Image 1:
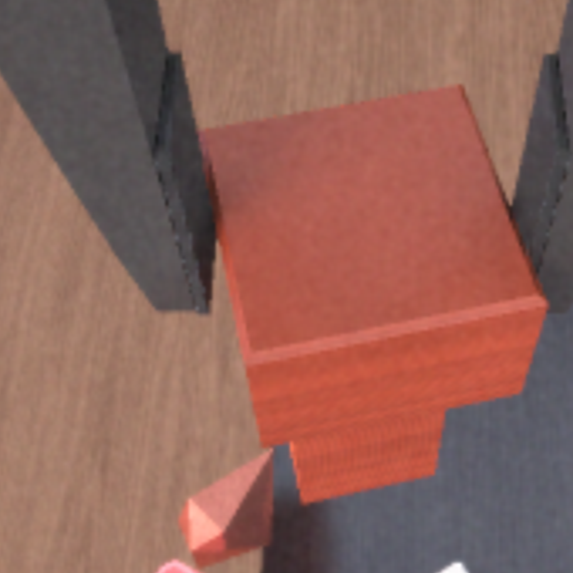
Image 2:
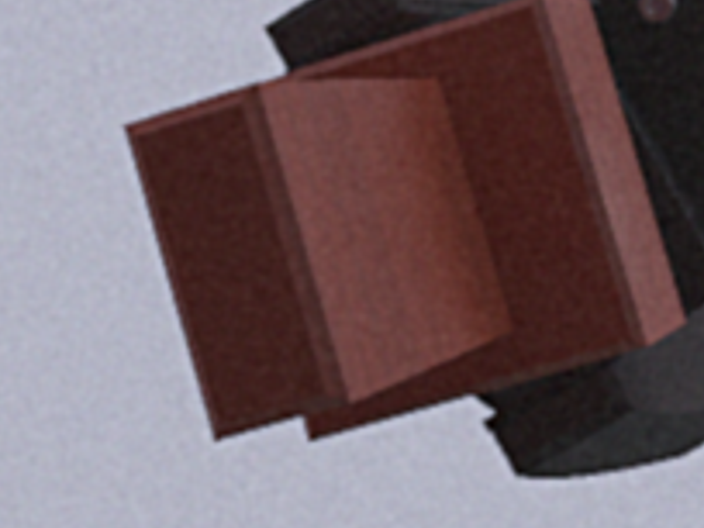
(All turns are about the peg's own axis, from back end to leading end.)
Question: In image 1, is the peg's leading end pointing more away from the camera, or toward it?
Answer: Away
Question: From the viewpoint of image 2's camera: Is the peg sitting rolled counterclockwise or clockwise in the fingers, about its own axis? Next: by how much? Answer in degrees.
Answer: 13° clockwise
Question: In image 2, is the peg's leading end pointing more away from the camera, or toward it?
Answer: Toward
